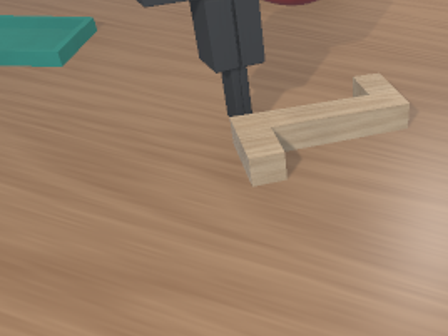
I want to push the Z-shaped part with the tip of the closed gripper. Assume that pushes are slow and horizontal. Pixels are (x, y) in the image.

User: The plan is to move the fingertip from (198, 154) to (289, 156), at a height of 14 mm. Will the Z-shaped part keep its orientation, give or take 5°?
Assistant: No
